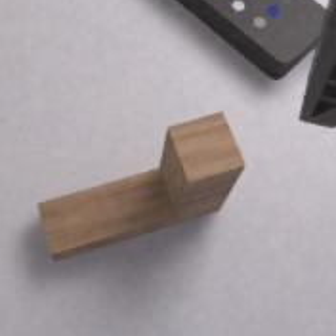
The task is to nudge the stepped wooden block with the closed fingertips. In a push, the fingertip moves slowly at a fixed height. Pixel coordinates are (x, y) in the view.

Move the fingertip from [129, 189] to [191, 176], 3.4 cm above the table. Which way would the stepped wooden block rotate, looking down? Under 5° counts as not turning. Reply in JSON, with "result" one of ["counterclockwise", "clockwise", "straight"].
{"result": "straight"}
